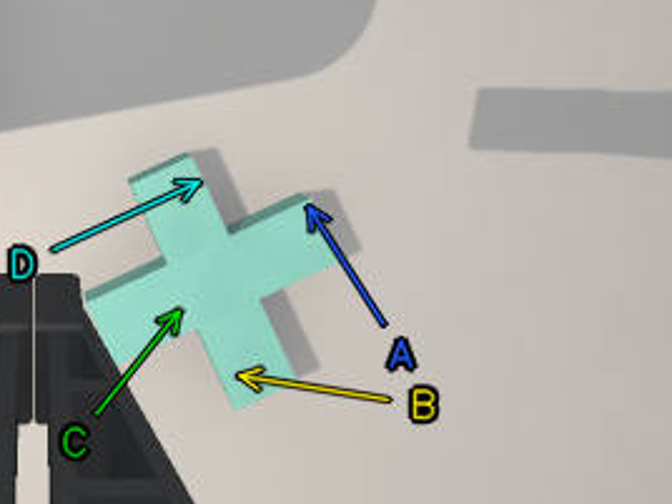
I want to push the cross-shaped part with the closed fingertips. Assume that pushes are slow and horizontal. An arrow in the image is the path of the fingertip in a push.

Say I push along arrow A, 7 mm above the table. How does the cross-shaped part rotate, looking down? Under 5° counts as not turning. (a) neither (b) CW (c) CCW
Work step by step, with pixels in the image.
The push goes from [383, 324] to [309, 208].
In the image, it goes mostly up.
The center of mass is at [209, 277].
The push's line passes right of the center of mass.
Pushing up, right of the center of mass, turns it counterclockwise.
Answer: c
